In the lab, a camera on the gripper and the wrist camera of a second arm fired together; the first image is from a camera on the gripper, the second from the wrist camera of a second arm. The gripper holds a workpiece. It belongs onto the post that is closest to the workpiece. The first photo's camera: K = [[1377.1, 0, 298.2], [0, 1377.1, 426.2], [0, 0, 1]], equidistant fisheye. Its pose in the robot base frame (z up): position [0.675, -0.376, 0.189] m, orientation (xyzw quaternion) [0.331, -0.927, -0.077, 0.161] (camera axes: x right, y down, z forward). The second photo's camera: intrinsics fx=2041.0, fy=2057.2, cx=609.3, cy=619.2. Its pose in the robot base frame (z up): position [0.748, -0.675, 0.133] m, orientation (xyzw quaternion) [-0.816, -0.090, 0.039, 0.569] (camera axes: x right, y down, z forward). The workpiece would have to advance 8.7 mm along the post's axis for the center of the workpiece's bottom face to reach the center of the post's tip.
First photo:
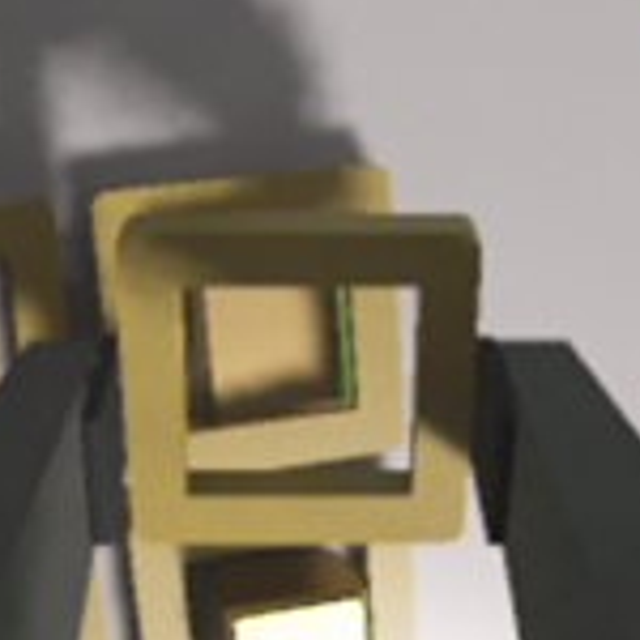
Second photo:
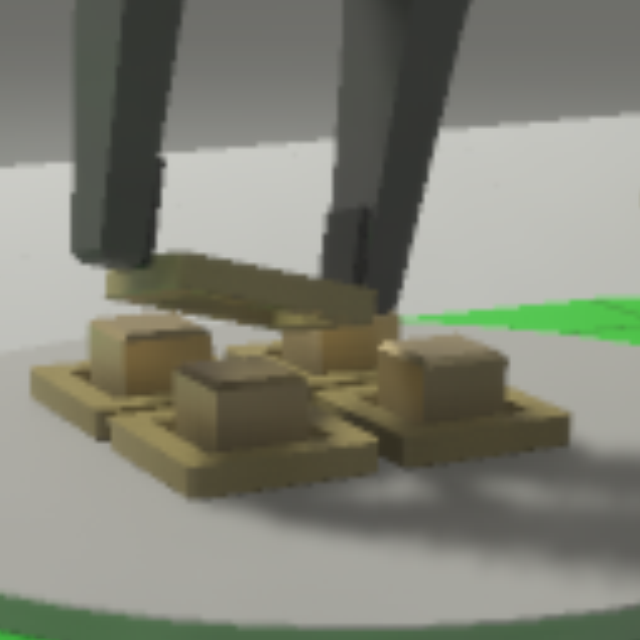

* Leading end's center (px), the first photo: (298, 370)
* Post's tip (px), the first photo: (276, 343)
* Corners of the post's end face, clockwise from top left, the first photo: (204, 286), (335, 270), (345, 399), (217, 417)
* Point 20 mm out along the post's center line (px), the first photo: (329, 387)
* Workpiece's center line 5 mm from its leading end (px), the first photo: (298, 394)
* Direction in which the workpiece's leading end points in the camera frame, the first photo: [0.00, -0.49, 0.87]
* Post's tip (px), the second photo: (241, 368)
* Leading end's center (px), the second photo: (236, 312)
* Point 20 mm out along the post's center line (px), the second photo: (237, 240)
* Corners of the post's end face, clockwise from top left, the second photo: (183, 363), (261, 354), (299, 373), (219, 382)
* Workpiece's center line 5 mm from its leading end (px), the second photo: (240, 280)
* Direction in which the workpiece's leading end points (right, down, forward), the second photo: [-0.12, 0.99, 0.02]
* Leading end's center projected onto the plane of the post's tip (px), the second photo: (238, 367)
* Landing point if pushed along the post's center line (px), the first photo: (277, 352)
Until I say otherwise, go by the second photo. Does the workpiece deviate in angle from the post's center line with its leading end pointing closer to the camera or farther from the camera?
Closer
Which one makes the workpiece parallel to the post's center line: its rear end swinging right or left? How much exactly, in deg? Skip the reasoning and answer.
8° left
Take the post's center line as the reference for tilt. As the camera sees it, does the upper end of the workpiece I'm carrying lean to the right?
Yes
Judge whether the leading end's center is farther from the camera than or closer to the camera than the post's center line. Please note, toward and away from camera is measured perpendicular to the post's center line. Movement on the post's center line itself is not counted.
Farther
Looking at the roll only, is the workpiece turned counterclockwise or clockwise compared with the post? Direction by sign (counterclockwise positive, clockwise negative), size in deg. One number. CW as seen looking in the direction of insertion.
-3
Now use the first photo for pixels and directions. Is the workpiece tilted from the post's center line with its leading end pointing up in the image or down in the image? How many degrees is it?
14° up
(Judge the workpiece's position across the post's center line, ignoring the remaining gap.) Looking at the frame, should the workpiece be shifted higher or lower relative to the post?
Higher
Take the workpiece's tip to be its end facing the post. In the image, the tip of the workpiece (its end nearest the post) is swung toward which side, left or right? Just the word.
right
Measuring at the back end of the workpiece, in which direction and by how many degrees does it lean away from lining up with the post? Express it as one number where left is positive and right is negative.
+14°
